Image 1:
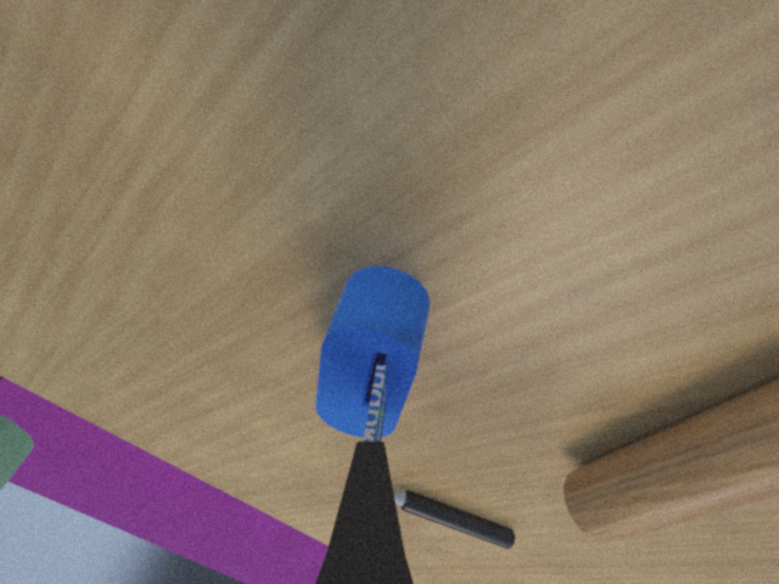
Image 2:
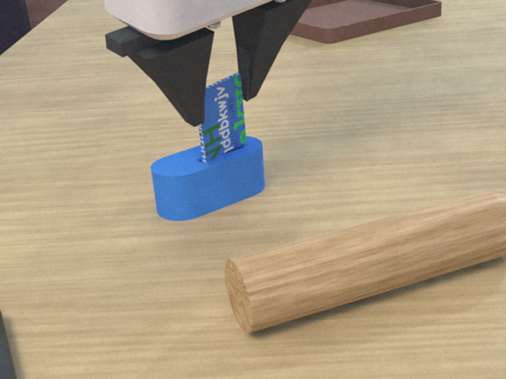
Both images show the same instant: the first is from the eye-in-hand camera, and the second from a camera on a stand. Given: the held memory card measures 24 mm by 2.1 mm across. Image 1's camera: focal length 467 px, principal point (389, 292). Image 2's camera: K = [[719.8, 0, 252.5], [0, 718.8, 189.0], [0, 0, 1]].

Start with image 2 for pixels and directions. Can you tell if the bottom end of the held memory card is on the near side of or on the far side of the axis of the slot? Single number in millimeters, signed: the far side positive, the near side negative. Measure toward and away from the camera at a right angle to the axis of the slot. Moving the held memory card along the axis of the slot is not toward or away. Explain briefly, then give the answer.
Image 2: leading end at (225, 151), slot at (222, 152)
Image 1: leading end at (381, 388), slot at (374, 382)
Let g be the gap along the axis, d the offset away from image 2's camera, and s the offset to the right in image 2
s ≈ 1.2 mm
In image 2 it looks 0.4 mm out along the axis: 0.92 g + 0.38 d = 0.4
In image 1 it looks 2.3 mm across the axis (right is positive): -0.85 d + 0.53 s = 2.3
Solving: g = 1.2 mm, d = -2.0 mm
Answer: -2.0
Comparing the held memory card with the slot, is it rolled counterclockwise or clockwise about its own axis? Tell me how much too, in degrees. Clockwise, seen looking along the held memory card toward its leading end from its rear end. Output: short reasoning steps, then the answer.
Across its leading end, its midline runs from (204, 162) to (245, 140)
Matched to the slot, that would run from (202, 161) to (247, 141)
So it's rolled about 8° counterclockwise
Answer: 8 degrees counterclockwise
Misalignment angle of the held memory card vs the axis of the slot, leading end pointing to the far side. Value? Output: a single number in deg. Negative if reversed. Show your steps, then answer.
If it were straight, the held memory card would be seen about 68° from end-on
It's seen about 61° from end-on
Its rear end leans 68 - 61 = 7° to the near side, so its leading end points to the far side
Answer: +7
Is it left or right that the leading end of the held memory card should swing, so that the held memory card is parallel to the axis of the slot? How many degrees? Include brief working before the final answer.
Leading end at (225, 151)
30 mm back along its center line: (218, 87)
If it were straight, that would be at (219, 84)
The difference has a component of 1.5 px left
At about 2.44 px/mm, that's 1.5 / 2.44 = 0.6 mm
Its rear end leans asin(0.6 / 30) = 1° that way, so its leading end points right
Answer: 1 degree left
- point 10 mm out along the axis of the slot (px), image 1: (364, 416)
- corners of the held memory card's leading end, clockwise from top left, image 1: (377, 363), (386, 365), (385, 409), (378, 408)
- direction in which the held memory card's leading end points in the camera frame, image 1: [0.14, -0.77, 0.62]
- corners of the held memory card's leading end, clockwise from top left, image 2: (202, 161), (243, 140), (246, 141), (206, 163)
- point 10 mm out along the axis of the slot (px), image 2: (220, 130)
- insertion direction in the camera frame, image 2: [0.07, 0.90, 0.43]
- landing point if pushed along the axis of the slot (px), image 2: (225, 154)
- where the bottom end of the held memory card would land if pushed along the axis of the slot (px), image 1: (382, 384)
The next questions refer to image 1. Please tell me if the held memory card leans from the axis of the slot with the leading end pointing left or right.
left
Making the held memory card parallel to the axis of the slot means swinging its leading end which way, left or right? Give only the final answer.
right
